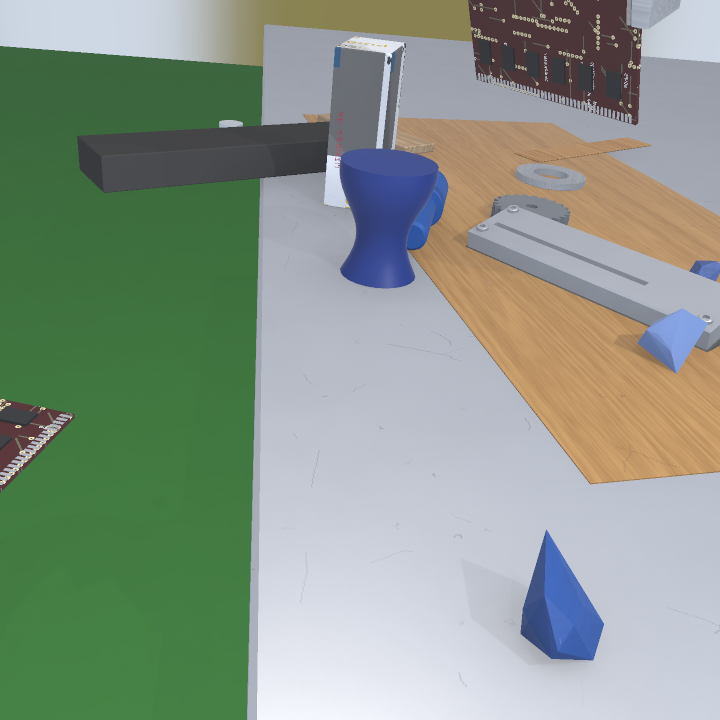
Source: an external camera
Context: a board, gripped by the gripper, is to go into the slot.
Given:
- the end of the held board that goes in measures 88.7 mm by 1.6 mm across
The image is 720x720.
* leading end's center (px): (551, 100)
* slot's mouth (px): (565, 251)
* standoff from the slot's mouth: 75 mm
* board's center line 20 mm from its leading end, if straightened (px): (553, 54)
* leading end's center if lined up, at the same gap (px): (576, 104)
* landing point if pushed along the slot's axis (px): (543, 246)

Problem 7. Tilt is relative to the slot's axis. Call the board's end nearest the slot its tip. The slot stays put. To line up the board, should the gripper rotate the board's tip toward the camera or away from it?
Rotate the tip 6° toward the camera.

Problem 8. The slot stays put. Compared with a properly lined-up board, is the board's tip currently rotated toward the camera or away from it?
The tip is rotated 6° away from the camera.

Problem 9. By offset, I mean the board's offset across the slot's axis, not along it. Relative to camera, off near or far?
Far

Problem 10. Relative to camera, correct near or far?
Near

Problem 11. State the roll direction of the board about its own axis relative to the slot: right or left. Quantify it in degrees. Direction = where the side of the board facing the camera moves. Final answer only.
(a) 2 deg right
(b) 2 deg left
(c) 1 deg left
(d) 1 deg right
b

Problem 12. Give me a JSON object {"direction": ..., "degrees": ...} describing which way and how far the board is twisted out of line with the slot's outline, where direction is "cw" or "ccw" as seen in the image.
{"direction": "cw", "degrees": 2}
